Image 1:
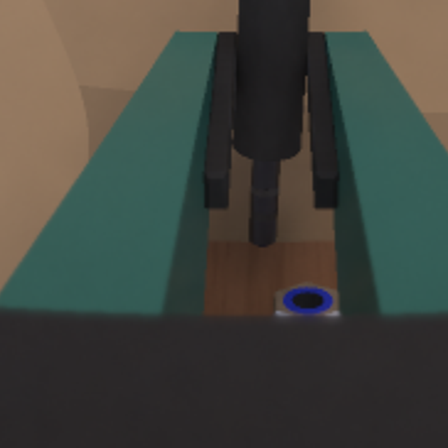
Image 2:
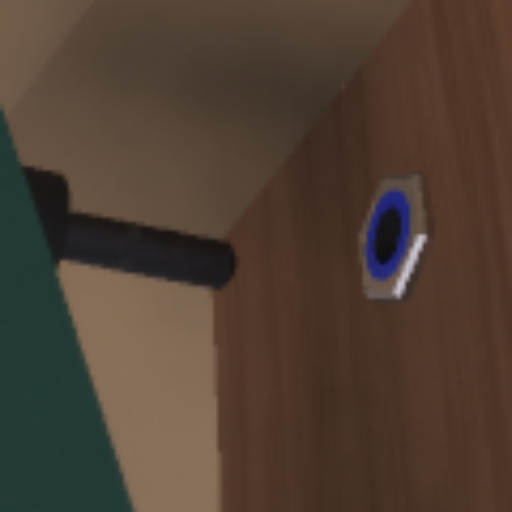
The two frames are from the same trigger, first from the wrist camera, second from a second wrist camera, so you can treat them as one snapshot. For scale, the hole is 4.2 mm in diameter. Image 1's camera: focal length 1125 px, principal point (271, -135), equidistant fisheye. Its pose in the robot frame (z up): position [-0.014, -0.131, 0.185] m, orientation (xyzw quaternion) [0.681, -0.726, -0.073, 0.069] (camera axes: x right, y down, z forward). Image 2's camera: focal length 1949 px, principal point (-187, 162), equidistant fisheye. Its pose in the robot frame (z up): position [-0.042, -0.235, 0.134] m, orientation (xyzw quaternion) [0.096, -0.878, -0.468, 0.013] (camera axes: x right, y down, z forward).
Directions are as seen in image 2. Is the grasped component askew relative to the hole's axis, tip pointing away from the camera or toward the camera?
away
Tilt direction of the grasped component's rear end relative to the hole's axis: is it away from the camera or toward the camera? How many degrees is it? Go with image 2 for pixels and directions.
3 degrees toward
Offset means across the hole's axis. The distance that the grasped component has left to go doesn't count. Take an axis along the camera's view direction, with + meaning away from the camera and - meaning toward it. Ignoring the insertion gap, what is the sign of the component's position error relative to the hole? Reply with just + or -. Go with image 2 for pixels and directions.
+
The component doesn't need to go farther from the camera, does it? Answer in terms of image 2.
No, it doesn't.
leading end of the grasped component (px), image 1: (262, 242)
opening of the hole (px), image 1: (308, 300)
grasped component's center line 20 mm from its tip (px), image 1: (269, 101)
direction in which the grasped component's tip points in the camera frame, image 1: [-0.05, 0.97, 0.23]
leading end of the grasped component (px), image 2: (228, 266)
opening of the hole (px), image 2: (387, 235)
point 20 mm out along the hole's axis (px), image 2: (127, 181)
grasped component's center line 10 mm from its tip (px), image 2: (100, 241)
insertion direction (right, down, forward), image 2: [0.97, 0.19, 0.17]
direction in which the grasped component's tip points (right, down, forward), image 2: [0.96, 0.19, 0.22]
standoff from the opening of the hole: 9.9 mm
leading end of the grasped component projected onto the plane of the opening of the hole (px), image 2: (350, 290)
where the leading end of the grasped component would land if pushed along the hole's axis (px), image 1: (262, 305)
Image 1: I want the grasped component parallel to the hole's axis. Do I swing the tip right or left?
right
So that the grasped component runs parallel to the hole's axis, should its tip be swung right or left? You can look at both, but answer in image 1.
right
